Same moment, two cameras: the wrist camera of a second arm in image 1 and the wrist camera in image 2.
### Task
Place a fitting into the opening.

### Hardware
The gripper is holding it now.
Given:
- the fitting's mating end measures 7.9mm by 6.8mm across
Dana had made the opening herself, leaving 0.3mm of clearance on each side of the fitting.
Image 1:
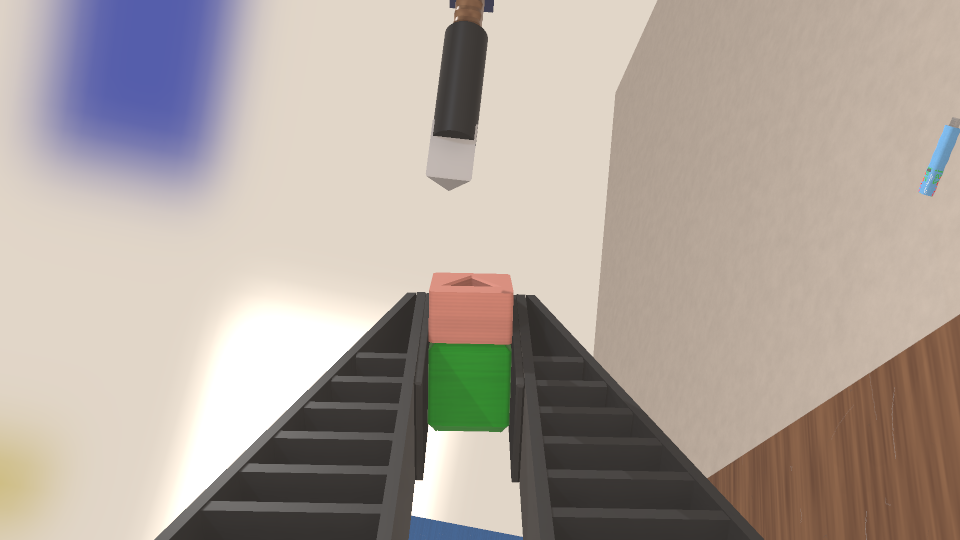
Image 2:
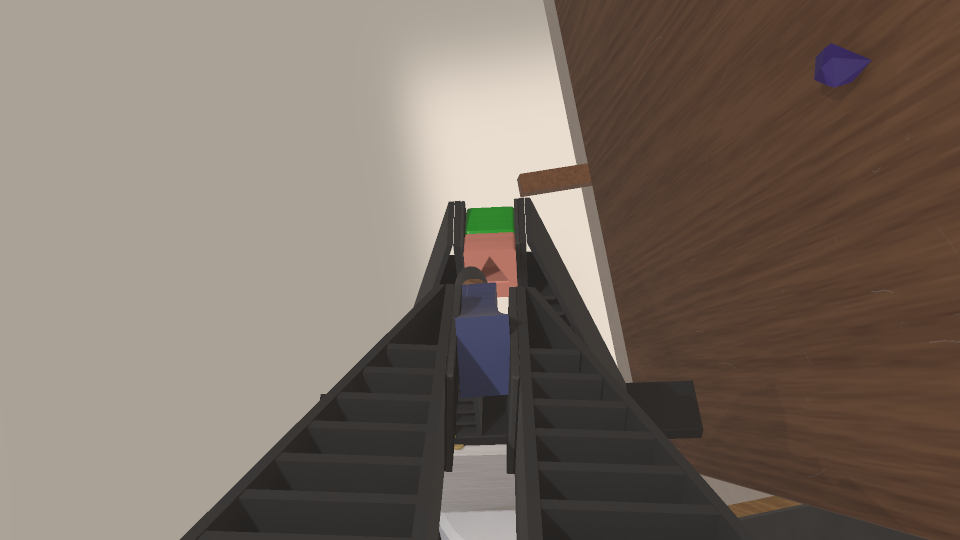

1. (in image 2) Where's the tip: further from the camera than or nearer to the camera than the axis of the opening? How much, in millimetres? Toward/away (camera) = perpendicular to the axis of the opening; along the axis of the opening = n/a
7.4 mm nearer

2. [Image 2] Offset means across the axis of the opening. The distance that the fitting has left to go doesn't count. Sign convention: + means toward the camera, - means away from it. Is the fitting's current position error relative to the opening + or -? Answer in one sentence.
The error is +.
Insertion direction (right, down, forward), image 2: [0.02, -0.55, 0.83]
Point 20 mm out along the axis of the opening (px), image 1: x=474, y=162
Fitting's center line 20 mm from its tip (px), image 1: x=461, y=77

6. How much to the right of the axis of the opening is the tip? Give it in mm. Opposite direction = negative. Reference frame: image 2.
-5.0

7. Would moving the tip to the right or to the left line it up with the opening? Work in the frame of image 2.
Right
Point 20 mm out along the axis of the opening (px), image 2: x=490, y=320
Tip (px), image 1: x=448, y=183
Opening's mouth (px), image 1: x=471, y=282
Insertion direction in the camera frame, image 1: [-0.02, 0.98, 0.20]
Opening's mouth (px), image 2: x=491, y=274
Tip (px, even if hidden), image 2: x=470, y=284
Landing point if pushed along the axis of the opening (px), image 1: x=447, y=272
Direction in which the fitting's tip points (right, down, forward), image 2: [-0.04, -0.15, 0.99]

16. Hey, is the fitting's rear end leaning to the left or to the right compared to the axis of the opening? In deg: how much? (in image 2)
3° right

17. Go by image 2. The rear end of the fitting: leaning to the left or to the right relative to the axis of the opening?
Right
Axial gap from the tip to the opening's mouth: 15.8 mm

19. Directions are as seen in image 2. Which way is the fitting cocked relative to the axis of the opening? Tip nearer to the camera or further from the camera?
Further

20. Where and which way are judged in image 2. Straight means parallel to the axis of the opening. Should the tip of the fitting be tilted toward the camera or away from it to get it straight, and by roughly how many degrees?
Toward the camera, 25°
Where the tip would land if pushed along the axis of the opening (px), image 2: x=472, y=249
